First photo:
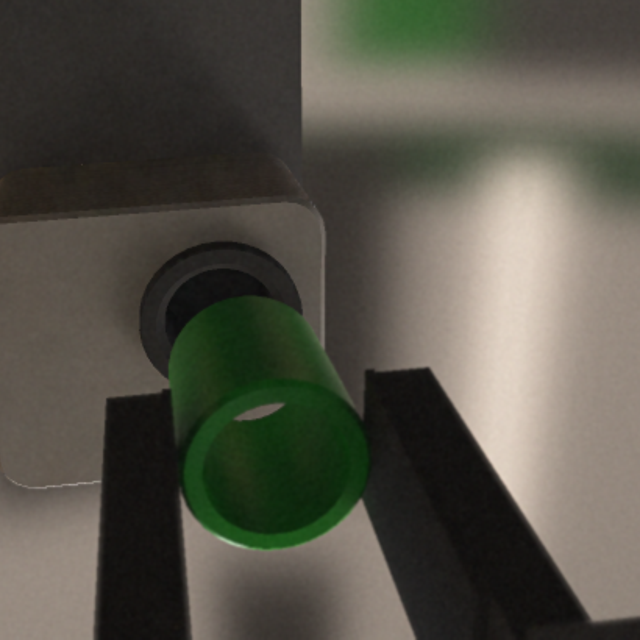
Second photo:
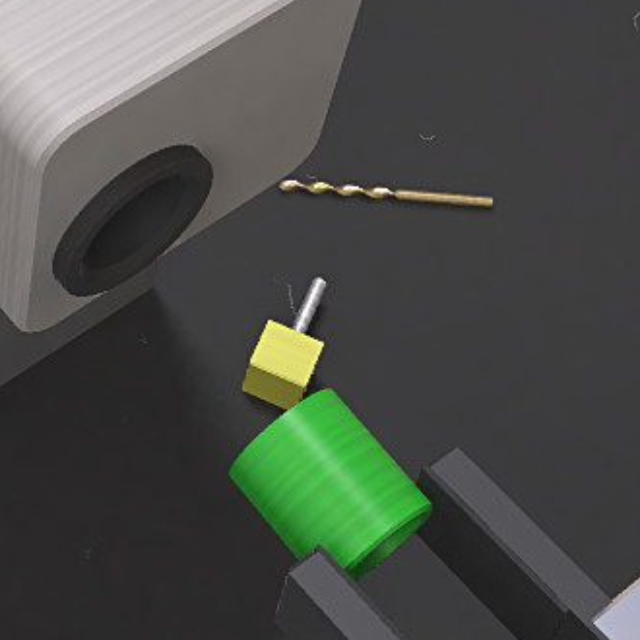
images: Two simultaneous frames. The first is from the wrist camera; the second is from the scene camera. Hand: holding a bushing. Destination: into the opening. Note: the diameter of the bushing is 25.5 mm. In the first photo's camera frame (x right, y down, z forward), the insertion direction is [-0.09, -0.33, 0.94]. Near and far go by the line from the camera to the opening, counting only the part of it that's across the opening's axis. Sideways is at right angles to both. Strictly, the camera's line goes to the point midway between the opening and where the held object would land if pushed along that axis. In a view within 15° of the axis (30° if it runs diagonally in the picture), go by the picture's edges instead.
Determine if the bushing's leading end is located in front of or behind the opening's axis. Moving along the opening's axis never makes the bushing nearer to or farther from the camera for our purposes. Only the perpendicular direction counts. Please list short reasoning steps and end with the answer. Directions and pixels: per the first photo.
The first photo: leading end at (245, 368), opening at (222, 324)
The second photo: leading end at (281, 433), opening at (140, 229)
Let g be the gap along the axis, d the offset away from the first photo's camera, and s the offset to the right in the first photo
s ≈ 2.4 mm
In the first photo it looks 7.8 mm out along the axis: 0.47 g + 0.88 d - 0.01 s = 7.8
In the second photo it looks 46.5 mm out along the axis: 0.93 g - 0.35 d - 0.1 s = 46.5
Solving: g = 44.6 mm, d = -14.9 mm
So: In front
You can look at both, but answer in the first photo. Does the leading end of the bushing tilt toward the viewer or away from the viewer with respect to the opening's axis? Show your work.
Leading end at (245, 368)
20 mm back along its center line: (266, 434)
If it were straight, that would be at (265, 442)
The difference has a component of 7.5 px toward the viewer
At about 5.98 px/mm, that's 7.5 / 5.98 = 1.3 mm
Its rear end leans asin(1.3 / 20) = 4° that way, so its leading end points away from the viewer
So: Away
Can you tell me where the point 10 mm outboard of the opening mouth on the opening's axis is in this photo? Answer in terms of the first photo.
(227, 346)
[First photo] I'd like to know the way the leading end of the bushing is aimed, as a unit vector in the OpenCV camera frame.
[-0.09, -0.27, 0.96]
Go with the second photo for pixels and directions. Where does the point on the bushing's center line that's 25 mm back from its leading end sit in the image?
(369, 536)
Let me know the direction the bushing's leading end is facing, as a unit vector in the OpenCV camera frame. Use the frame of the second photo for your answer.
[-0.59, -0.70, 0.40]
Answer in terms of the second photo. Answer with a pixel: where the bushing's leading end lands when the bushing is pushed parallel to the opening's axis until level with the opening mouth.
(133, 269)
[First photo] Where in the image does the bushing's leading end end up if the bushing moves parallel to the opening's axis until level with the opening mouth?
(217, 262)
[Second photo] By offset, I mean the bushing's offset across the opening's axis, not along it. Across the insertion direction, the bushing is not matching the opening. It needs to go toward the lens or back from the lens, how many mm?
Toward the lens, 13.9 mm.
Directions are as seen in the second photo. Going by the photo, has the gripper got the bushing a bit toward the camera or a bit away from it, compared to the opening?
A bit away from the camera, 13.9 mm.
